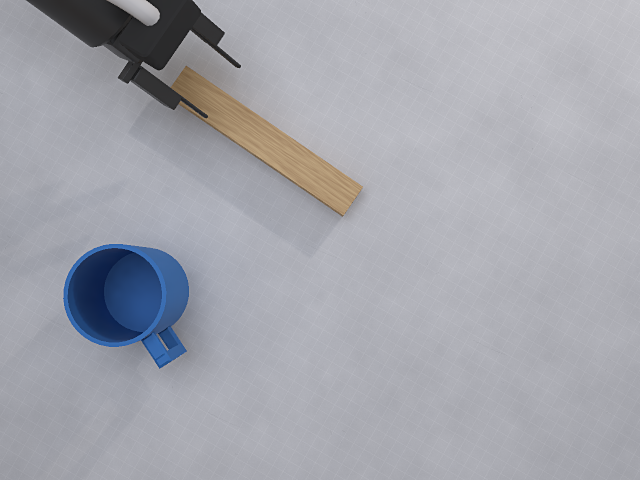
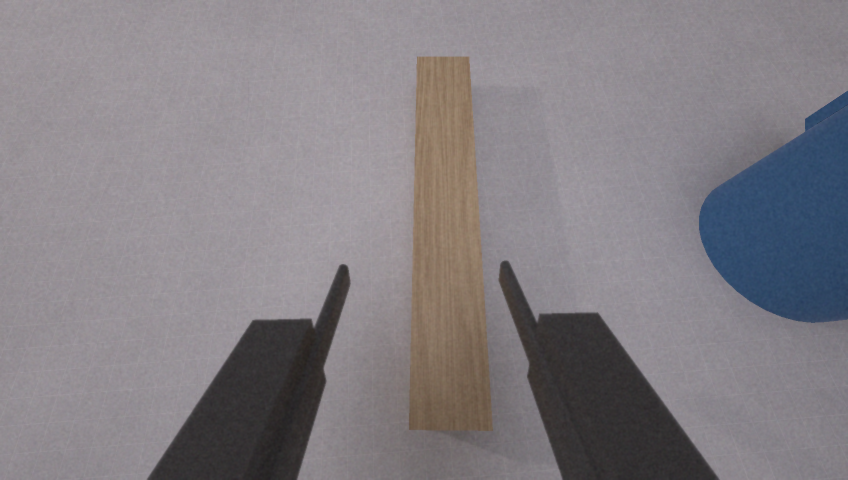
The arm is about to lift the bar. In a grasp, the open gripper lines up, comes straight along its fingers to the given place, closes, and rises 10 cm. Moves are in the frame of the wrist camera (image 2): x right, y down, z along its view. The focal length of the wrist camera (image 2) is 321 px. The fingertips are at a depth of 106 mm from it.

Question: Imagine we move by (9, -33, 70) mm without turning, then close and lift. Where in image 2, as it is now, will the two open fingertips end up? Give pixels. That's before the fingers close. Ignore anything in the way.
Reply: (395, 201) and (484, 199)

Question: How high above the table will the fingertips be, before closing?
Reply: 6 mm

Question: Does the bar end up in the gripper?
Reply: Yes.

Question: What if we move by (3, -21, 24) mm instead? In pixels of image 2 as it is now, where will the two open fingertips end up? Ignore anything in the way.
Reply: (370, 215) and (491, 212)

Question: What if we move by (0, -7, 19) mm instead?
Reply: (361, 251) and (487, 249)

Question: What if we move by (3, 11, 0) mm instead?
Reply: (360, 307) and (509, 304)

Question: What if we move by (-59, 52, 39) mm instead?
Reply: (238, 381) and (347, 379)

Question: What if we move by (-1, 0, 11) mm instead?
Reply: (354, 271) and (489, 268)

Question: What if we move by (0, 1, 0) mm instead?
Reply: (350, 277) and (498, 274)

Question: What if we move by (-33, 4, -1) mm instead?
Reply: (247, 286) and (398, 283)
